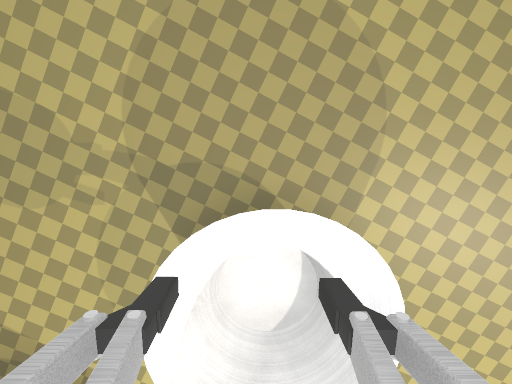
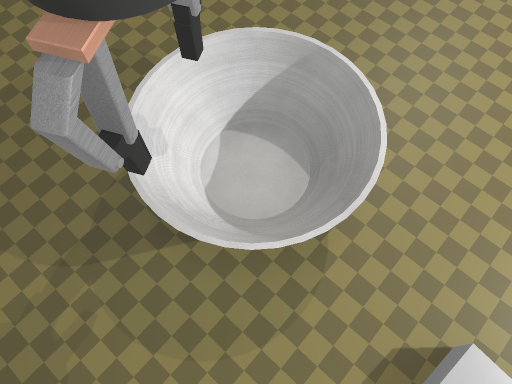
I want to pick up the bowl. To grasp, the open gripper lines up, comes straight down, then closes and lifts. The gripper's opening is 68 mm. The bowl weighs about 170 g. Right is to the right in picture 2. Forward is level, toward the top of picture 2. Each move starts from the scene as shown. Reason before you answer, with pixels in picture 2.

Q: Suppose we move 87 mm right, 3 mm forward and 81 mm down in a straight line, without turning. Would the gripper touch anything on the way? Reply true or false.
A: Path of the gripper's tip: (168, 104) to (308, 169)
Height above the table: 80 mm to -1 mm
After 83 mm, a finger hits the bowl at (297, 104).
Answer: true

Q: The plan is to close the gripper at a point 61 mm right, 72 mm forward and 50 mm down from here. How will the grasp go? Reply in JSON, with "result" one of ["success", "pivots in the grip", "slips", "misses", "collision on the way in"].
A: Open fingertips: (259, 103) and (284, 35)
Their height above the table: 30 mm
Way in: clear.
The fingers overlap it by 30 mm from their tips.
Width at the pads: 22 mm
Once gripped, the pads press on it about 20° from head-on.
Weight: about 170 g
Center of mass: (254, 152), 68 mm horizontally from the middle of where it's gripped
That's more twist than the pads can resist.
Answer: {"result": "pivots in the grip"}
